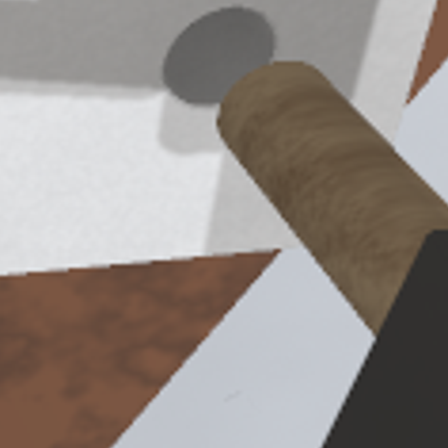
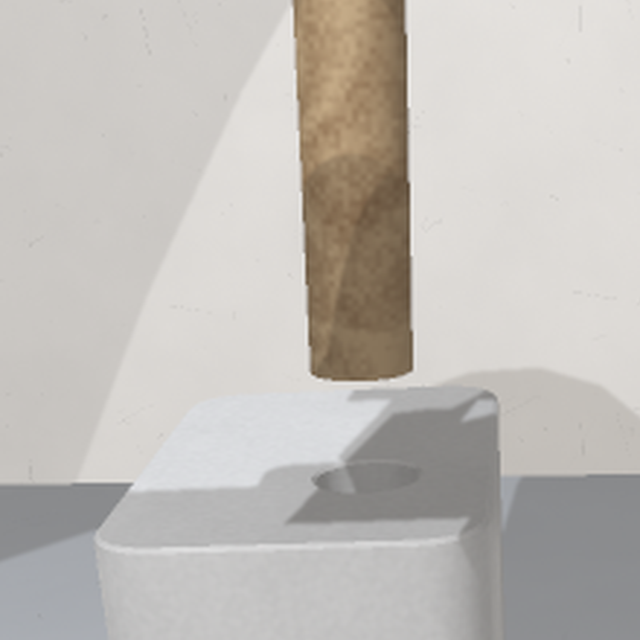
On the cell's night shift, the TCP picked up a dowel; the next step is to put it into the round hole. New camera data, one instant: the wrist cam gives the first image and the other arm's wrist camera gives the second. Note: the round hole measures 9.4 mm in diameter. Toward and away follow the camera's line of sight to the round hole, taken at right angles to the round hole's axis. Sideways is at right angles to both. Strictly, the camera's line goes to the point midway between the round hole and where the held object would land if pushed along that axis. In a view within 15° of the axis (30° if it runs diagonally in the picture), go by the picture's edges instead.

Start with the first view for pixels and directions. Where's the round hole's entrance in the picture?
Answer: (220, 59)
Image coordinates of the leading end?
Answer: (272, 109)
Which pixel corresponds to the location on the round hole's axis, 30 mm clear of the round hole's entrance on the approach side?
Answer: (380, 250)
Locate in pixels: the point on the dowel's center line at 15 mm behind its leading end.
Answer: (352, 201)
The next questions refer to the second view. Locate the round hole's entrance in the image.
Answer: (367, 475)
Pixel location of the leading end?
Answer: (361, 370)
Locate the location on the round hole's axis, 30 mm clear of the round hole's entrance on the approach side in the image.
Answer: (342, 116)
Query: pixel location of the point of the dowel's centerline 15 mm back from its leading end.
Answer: (355, 186)
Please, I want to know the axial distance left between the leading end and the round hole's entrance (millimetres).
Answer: 9.6
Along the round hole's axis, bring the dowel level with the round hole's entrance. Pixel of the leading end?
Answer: (369, 477)
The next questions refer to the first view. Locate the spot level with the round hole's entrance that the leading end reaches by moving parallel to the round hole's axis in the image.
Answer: (227, 56)
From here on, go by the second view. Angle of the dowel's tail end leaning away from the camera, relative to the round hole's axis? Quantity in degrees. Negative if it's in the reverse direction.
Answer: 1
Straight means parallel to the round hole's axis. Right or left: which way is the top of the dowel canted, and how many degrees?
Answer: Right, 2 degrees
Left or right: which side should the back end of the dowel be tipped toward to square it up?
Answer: Left
